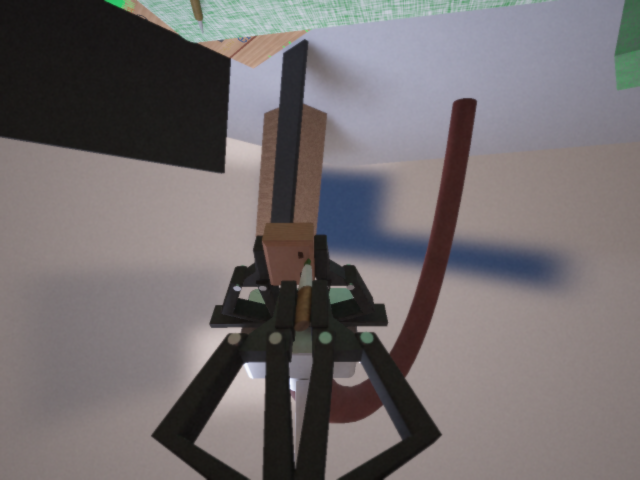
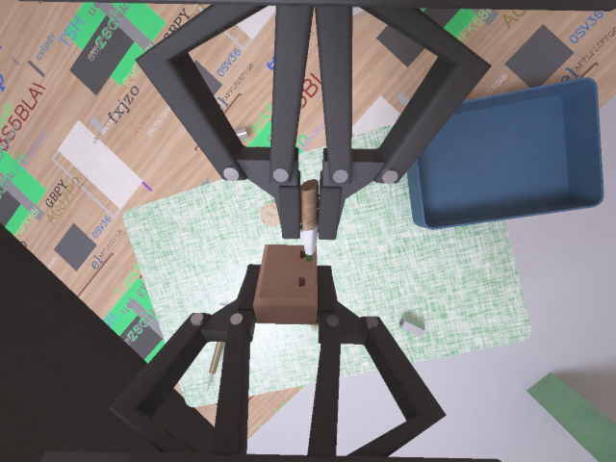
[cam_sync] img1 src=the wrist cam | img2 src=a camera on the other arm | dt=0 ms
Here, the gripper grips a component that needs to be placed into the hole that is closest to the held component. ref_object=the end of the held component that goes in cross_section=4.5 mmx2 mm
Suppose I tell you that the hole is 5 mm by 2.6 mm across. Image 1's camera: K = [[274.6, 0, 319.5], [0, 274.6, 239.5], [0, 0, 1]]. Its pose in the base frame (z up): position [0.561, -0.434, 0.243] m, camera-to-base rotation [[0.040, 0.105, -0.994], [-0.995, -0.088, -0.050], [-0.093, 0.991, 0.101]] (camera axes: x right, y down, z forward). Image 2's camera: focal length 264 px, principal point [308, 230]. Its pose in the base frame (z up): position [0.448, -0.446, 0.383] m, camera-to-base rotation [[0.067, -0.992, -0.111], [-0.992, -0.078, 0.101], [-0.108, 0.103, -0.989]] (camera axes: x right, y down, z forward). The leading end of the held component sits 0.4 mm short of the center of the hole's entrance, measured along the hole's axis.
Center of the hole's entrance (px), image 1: [300, 255]
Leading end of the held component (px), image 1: [307, 260]
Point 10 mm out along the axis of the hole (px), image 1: [299, 270]
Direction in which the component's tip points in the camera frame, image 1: [0.03, -0.64, 0.77]
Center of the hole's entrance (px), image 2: [302, 254]
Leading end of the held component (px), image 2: [310, 259]
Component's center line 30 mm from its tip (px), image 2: [309, 203]
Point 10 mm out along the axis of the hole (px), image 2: [302, 238]
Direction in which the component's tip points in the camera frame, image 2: [0.02, 0.76, 0.65]
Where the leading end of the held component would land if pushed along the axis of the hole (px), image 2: [310, 260]
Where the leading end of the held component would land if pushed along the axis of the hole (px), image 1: [307, 259]
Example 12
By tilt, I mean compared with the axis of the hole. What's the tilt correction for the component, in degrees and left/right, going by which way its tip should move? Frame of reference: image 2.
1.6° left
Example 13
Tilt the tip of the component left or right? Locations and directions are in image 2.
Left
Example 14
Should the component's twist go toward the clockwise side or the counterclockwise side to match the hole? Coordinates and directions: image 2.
counterclockwise
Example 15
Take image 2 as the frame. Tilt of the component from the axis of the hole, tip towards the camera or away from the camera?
Towards
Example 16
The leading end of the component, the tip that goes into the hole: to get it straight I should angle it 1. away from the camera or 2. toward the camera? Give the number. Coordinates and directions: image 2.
1
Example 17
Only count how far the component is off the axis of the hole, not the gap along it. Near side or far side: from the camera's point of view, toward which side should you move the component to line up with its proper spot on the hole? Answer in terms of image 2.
Far side
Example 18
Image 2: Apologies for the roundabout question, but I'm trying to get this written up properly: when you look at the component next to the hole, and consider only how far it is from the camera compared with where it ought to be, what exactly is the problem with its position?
It's too close to the camera
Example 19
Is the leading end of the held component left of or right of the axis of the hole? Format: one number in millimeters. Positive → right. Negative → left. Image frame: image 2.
+3.4
